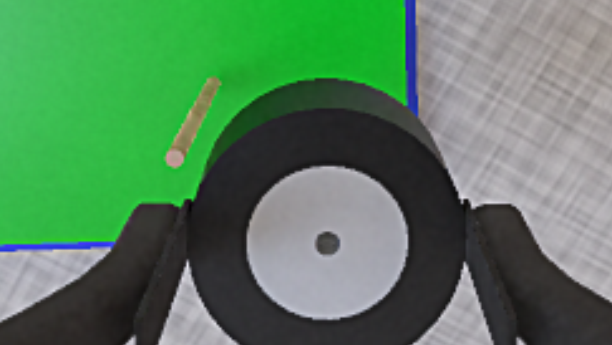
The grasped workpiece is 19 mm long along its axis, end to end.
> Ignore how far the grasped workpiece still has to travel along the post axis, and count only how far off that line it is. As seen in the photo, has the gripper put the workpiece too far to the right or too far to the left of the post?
It has put it too far to the right.
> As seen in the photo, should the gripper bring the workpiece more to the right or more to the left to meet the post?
It should bring it more to the left.
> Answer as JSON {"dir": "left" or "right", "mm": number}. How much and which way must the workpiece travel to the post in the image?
{"dir": "left", "mm": 26.4}
